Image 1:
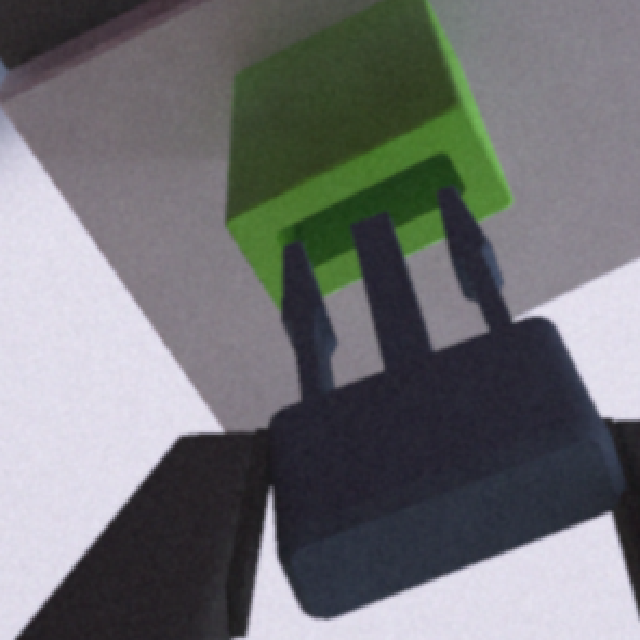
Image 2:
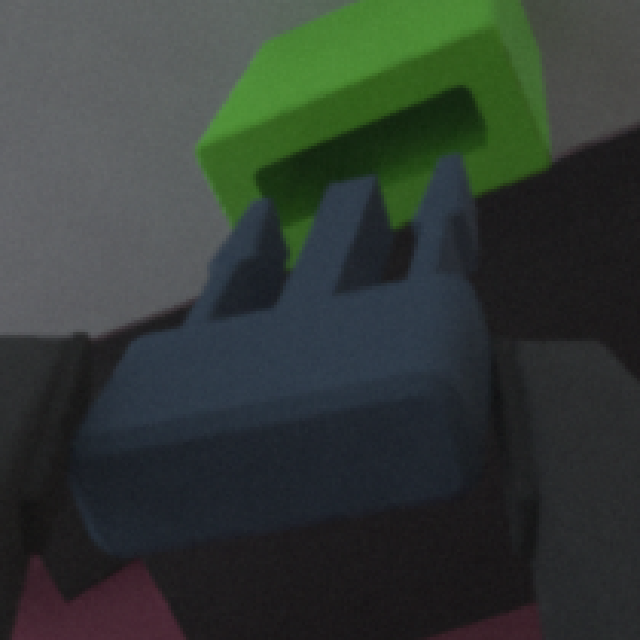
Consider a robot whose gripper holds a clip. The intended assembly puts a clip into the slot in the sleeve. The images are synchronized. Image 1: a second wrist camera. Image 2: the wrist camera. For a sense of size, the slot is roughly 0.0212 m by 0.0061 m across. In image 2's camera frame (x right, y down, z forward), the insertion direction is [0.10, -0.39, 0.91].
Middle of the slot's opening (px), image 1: (370, 213)
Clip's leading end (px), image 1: (376, 238)
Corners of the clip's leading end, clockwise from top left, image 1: (281, 246), (453, 184), (469, 230), (300, 292)
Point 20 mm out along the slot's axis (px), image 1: (387, 312)
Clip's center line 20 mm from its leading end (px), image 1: (405, 341)
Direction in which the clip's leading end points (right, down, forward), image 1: [-0.18, -0.32, 0.93]
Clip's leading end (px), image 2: (362, 208)
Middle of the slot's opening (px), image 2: (370, 157)
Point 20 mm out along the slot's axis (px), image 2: (350, 231)
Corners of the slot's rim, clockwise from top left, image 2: (250, 171), (467, 81), (494, 143), (278, 230)
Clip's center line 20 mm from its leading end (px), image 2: (327, 304)
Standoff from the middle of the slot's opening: 8.8 mm
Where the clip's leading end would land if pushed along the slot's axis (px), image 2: (370, 177)
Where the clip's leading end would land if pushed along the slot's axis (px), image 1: (370, 198)
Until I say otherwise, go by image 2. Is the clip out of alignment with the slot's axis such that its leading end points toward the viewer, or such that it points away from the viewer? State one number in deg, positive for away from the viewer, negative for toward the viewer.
-2.7
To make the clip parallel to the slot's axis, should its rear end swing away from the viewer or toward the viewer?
Toward
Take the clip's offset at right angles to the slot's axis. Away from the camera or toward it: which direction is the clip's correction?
Toward the camera.
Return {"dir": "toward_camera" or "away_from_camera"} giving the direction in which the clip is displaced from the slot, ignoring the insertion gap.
{"dir": "away_from_camera"}
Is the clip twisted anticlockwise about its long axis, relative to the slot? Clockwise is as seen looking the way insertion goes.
No
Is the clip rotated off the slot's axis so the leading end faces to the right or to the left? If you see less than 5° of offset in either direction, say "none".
none
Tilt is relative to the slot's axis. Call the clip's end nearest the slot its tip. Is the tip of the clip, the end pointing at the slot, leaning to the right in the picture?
Yes
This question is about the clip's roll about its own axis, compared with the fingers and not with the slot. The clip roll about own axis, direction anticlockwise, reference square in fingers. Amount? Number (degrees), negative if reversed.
16.7
